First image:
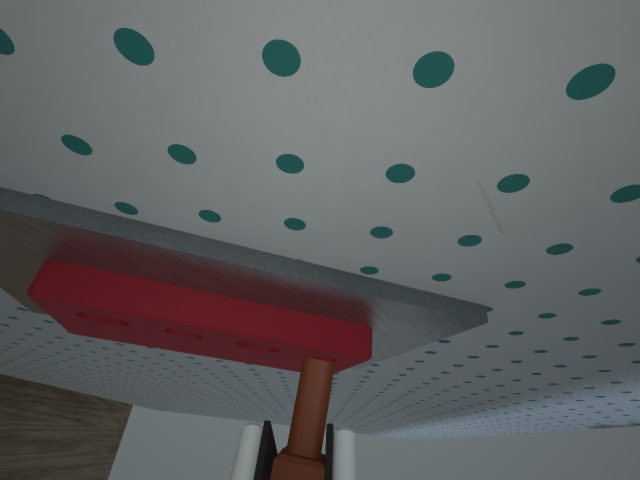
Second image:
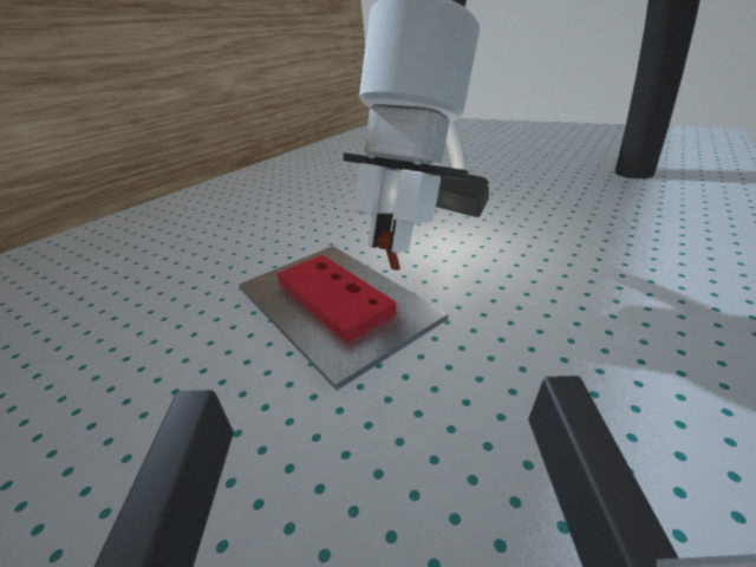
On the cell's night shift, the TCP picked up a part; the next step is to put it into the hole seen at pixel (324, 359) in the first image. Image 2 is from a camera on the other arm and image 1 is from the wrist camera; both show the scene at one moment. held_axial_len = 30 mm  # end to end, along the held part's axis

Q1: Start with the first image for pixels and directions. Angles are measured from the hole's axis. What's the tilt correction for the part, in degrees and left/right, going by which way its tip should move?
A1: 4° left
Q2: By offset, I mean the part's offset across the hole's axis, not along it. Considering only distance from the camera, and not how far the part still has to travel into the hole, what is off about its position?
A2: It is too close to the camera
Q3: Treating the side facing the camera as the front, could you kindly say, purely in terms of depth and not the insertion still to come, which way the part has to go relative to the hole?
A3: Toward the back
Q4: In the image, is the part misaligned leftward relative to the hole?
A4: Yes
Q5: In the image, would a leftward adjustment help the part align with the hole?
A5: No
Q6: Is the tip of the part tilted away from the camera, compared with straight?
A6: No
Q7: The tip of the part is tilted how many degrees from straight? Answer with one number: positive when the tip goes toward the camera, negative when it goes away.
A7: +10°
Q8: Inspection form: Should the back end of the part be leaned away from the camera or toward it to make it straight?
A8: The back end should be leaned 10° toward the camera.
